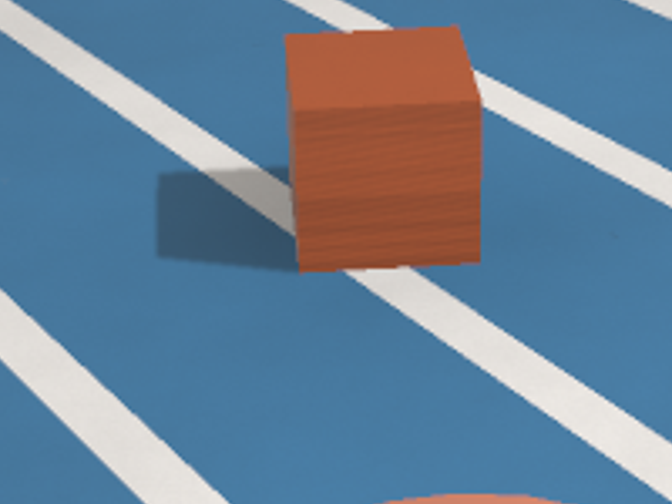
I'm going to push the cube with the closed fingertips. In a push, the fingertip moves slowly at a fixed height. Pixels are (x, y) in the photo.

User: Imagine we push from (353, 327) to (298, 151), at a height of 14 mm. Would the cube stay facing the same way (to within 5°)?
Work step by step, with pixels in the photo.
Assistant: In the photo, it goes mostly up.
The center of mass is at (380, 146). Projected to the push's height, it's at (380, 153).
The push's line passes left of the center of mass.
Pushing up, left of the center of mass, turns it clockwise.
Answer: No
